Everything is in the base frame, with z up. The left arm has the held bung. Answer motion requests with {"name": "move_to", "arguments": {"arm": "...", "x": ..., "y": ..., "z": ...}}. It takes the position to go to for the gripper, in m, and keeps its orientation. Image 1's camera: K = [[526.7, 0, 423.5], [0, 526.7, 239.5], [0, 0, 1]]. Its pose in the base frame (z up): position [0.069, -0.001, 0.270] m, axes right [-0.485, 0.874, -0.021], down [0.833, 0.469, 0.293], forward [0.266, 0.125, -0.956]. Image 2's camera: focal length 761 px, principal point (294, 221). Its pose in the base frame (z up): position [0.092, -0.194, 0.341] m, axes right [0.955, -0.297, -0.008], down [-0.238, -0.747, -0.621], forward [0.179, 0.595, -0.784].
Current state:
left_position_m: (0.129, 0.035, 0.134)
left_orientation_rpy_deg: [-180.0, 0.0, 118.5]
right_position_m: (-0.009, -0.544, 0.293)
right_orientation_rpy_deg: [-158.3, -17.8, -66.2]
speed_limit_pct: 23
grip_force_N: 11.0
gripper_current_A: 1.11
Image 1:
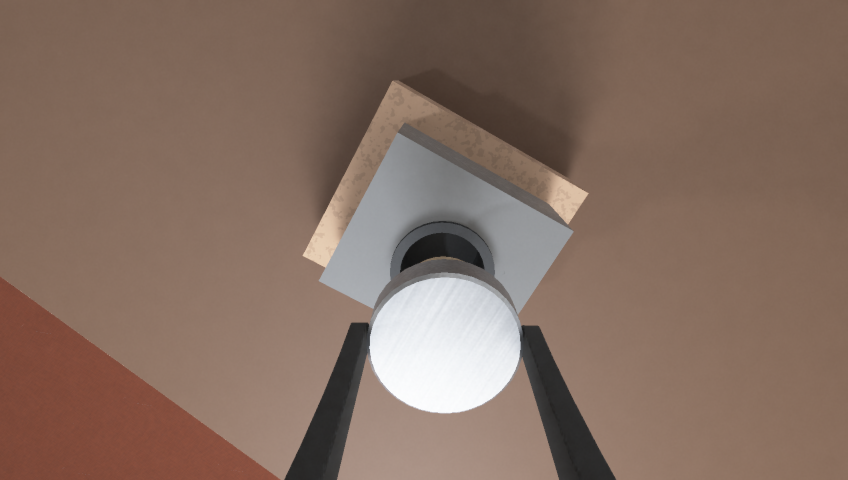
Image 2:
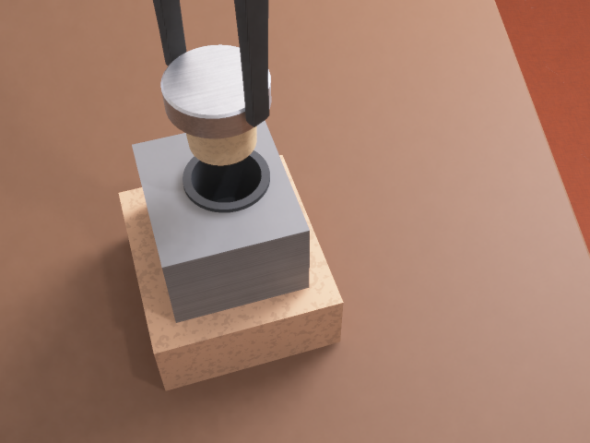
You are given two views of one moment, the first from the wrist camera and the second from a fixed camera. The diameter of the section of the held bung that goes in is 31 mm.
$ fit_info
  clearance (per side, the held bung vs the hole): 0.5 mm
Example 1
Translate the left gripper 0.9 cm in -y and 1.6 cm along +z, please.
{"name": "move_to", "arguments": {"arm": "left", "x": 0.129, "y": 0.026, "z": 0.150}}
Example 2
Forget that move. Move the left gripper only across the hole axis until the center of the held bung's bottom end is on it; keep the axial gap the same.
{"name": "move_to", "arguments": {"arm": "left", "x": 0.129, "y": 0.035, "z": 0.134}}
